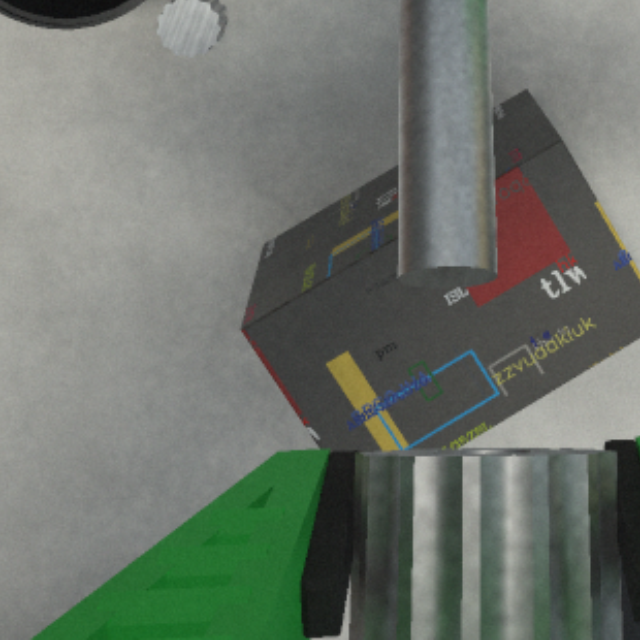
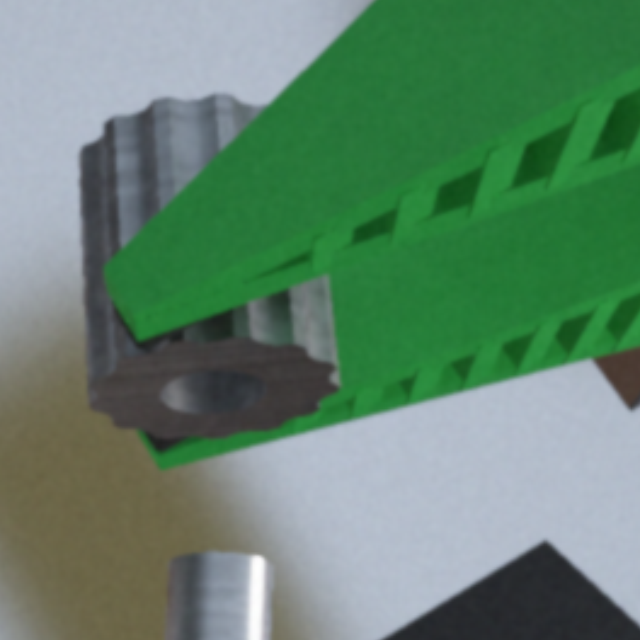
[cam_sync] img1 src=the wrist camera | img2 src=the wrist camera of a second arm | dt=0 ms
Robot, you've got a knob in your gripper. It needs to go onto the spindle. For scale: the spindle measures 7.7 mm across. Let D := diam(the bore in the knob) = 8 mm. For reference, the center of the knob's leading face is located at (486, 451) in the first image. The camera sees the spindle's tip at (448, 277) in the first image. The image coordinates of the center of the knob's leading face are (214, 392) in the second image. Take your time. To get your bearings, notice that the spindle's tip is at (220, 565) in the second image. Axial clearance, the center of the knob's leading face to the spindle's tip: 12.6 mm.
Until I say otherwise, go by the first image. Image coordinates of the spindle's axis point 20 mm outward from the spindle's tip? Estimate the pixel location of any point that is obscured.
(452, 566)
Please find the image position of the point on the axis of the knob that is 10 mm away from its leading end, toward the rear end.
(486, 603)
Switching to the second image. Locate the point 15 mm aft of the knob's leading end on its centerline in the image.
(201, 215)
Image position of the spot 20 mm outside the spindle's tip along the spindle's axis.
(231, 316)
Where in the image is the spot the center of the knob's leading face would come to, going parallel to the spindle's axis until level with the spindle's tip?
(206, 556)
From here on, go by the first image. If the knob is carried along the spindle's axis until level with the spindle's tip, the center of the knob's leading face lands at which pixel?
(481, 279)
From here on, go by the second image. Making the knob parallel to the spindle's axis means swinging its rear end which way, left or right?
right
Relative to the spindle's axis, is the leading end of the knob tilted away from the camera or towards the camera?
towards
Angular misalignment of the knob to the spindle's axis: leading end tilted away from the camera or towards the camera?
towards
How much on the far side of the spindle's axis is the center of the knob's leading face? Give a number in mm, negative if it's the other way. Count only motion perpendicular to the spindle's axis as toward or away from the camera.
-2.5
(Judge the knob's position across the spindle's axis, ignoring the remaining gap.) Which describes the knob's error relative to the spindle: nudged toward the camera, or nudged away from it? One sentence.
It's nudged toward the camera.
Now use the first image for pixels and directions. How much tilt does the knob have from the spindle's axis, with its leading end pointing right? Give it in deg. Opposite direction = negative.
+2
